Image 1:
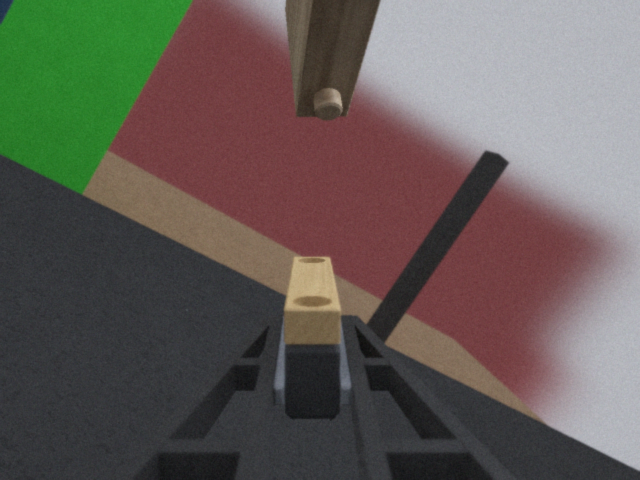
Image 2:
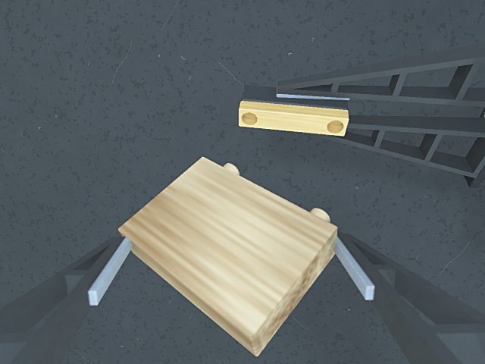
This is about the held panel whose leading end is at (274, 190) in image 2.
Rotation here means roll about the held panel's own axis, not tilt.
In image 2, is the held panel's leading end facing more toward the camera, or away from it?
away
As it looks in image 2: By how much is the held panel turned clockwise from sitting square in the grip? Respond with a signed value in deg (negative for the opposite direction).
-12
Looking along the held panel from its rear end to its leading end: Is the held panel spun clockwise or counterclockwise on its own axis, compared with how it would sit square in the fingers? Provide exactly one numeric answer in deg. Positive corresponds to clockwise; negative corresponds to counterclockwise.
-12
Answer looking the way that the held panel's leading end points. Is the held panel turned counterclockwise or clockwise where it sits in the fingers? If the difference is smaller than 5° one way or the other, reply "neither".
counterclockwise
